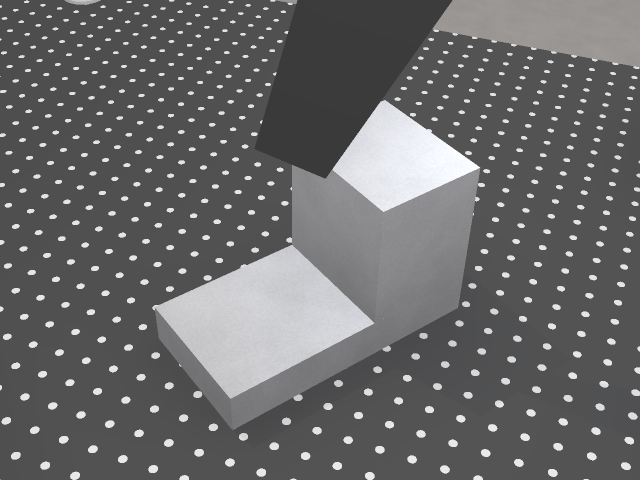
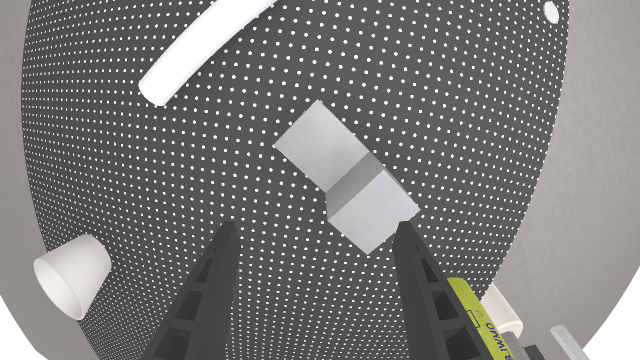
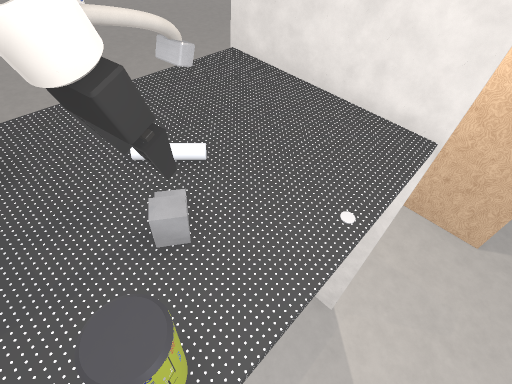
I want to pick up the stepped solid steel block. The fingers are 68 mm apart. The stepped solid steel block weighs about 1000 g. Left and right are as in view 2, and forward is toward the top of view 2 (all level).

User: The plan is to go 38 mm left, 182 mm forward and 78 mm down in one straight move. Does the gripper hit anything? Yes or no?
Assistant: No
